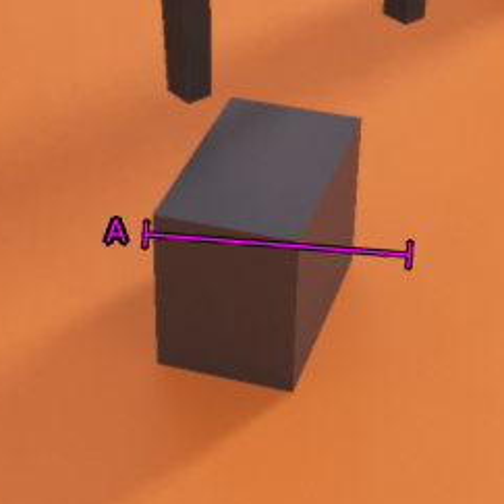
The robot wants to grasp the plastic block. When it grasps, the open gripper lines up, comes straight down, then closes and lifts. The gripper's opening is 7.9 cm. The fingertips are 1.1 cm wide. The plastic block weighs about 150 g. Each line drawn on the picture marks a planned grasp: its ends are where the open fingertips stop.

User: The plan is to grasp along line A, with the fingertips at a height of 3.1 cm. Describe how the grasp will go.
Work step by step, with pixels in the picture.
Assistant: Open fingertips: (145, 234) and (409, 254)
Way in: clear.
The fingers overlap it by 2.3 cm from their tips.
Width at the pads: 4.3 cm
Once gripped, the pads press on it about 5° from head-on.
Weight: about 150 g
Center of mass: (260, 239), 0.8 cm horizontally from the middle of where it's gripped
The pads can hold that.
Answer: It's held firmly, and lifts cleanly.
